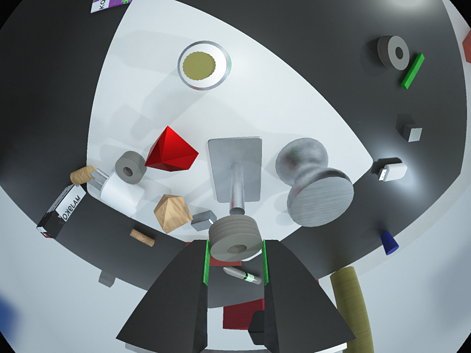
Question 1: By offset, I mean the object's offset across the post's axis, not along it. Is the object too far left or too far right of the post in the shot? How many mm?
Left, 2.3 mm
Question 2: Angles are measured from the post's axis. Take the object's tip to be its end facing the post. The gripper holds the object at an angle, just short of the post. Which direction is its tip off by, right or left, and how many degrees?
Left, 10 degrees
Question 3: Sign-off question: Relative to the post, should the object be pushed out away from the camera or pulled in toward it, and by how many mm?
In toward the camera, 3.0 mm
